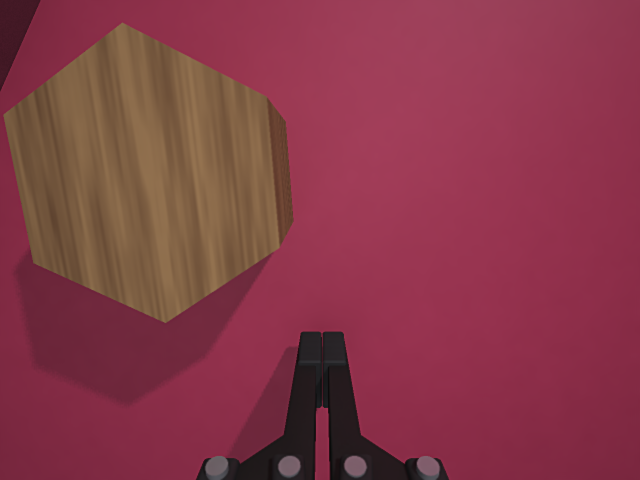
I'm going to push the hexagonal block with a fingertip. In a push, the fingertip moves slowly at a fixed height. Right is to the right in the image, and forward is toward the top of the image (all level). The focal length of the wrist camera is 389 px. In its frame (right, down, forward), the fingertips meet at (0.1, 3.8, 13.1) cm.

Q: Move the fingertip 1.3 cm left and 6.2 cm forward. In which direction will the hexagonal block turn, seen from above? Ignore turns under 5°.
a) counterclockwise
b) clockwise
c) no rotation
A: a
